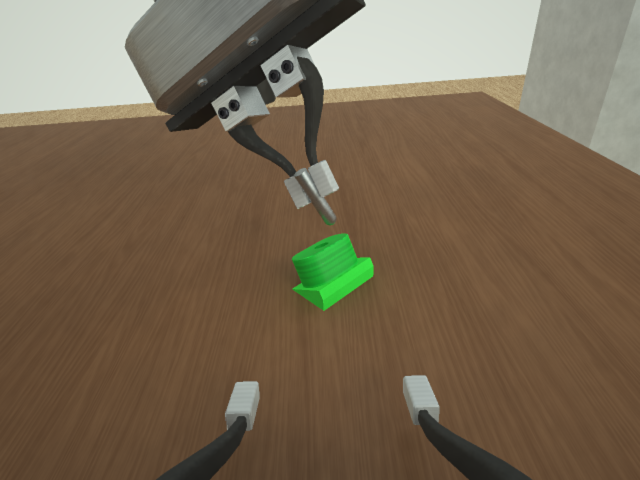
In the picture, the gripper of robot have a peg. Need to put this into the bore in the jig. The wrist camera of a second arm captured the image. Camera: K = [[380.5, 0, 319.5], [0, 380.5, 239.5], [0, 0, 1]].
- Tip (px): (333, 223)
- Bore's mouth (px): (321, 245)
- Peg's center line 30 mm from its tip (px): (305, 180)
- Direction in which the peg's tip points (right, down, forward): [0.50, 0.73, 0.47]
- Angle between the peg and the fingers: 22°
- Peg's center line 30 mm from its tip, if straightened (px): (313, 172)
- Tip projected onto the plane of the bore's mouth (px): (339, 240)
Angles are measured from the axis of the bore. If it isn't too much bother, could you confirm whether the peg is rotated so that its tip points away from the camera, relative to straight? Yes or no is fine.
Yes
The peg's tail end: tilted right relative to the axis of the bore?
No
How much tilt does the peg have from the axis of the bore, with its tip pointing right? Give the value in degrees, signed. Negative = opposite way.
11
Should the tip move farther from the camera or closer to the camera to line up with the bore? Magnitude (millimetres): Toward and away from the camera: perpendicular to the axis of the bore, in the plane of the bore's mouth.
Hard to tell from this view: somewhere between 2 mm closer and 10 mm farther. A closer look or another angle would help.
